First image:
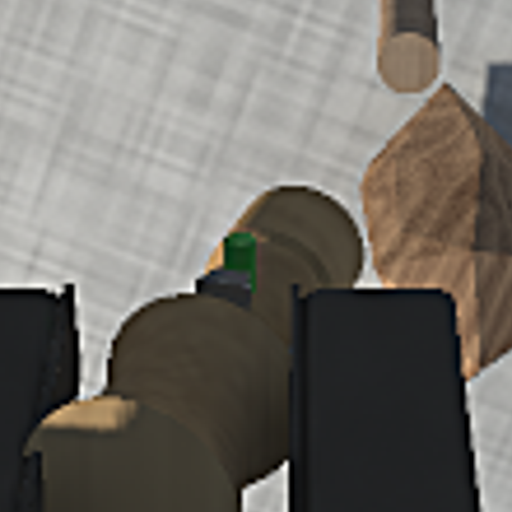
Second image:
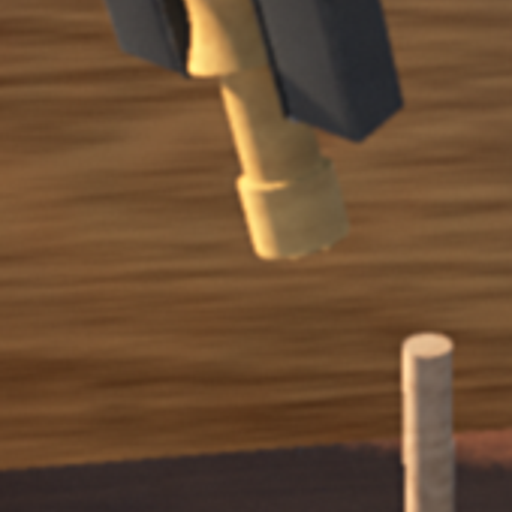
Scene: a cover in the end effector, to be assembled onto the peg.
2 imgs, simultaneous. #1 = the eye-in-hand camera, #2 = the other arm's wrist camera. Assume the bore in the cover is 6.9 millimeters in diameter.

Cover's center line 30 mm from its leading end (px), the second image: (244, 16)
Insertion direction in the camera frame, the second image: [-0.04, 0.91, 0.42]
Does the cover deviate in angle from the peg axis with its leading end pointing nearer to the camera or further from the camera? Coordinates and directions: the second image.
Nearer
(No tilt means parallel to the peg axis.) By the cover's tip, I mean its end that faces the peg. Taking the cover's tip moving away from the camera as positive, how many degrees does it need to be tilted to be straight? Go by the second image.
7°
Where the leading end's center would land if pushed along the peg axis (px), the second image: (309, 358)
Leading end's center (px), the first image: (301, 245)
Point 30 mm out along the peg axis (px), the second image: (424, 136)
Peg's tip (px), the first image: (408, 63)
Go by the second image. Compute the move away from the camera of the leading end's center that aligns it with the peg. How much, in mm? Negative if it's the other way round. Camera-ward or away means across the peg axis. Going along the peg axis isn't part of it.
+3
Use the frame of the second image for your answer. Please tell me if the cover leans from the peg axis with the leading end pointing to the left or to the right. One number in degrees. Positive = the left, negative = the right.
-12
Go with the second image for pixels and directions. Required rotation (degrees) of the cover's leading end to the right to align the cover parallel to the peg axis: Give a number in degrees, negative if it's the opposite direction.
-12
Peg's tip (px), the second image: (427, 345)
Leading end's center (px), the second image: (304, 241)
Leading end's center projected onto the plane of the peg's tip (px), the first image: (312, 178)
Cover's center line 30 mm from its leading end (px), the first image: (181, 426)
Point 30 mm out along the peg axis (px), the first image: (410, 170)
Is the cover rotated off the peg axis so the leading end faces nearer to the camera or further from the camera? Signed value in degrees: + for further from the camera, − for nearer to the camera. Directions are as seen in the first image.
-4
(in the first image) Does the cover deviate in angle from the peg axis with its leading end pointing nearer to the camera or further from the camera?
Nearer
